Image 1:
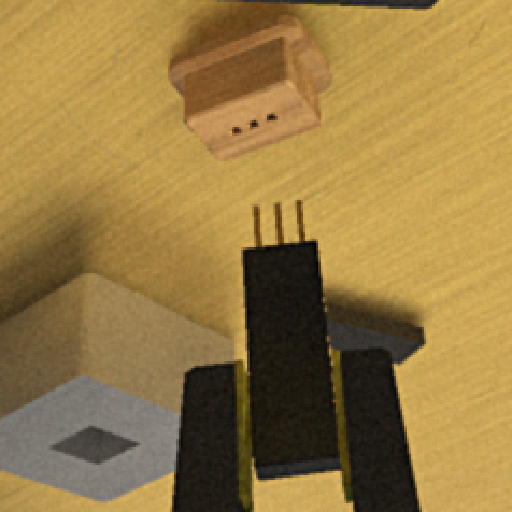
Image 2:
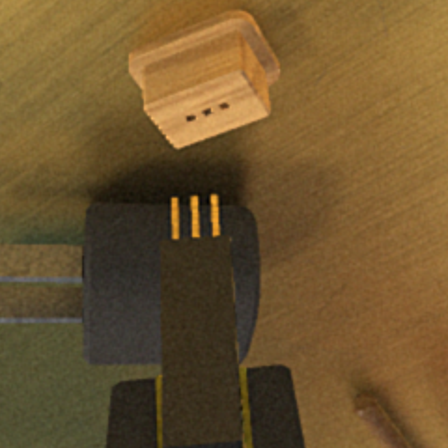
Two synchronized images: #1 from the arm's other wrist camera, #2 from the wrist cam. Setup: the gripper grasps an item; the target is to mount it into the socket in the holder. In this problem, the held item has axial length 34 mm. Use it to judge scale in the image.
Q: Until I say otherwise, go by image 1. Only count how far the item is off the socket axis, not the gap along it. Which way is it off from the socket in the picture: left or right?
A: Right

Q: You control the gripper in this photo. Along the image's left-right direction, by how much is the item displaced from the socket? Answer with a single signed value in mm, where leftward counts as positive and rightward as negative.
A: -2.4 mm

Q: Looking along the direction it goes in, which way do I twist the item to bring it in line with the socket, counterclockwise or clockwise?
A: Twist it 21° counterclockwise.

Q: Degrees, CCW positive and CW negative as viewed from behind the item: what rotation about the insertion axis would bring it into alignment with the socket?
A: 21°

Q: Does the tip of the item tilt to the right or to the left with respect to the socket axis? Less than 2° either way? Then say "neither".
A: neither

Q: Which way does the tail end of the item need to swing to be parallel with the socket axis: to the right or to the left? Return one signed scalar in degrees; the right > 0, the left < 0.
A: -1

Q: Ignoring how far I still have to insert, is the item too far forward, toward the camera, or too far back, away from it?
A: It's too far forward.

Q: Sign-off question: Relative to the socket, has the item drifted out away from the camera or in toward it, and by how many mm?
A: In toward the camera, 1.1 mm

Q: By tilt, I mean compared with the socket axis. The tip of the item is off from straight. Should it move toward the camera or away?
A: toward

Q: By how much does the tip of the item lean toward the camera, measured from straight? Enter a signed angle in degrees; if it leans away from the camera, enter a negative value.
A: -3°

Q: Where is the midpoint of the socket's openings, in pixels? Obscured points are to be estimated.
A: [253, 124]

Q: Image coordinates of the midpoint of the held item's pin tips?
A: [277, 204]

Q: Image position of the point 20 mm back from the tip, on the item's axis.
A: [288, 348]

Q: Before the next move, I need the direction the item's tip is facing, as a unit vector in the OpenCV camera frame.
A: [-0.11, -0.75, 0.65]

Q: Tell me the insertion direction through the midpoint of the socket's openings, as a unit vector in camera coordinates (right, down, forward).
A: [-0.09, -0.78, 0.61]

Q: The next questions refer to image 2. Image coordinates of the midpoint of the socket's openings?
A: [207, 112]

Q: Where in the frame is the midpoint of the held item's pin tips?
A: [194, 198]

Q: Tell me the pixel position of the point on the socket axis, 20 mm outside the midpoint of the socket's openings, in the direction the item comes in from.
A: [216, 230]

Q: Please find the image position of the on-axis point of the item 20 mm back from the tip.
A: [199, 337]

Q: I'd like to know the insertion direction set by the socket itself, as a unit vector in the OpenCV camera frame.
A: [-0.08, -0.80, 0.59]

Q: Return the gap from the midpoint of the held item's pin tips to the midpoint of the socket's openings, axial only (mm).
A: 13.9

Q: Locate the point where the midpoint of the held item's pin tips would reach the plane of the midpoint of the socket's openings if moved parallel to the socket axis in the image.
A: [190, 119]

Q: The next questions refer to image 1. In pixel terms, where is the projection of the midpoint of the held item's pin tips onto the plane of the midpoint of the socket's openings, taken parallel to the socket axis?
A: [272, 117]
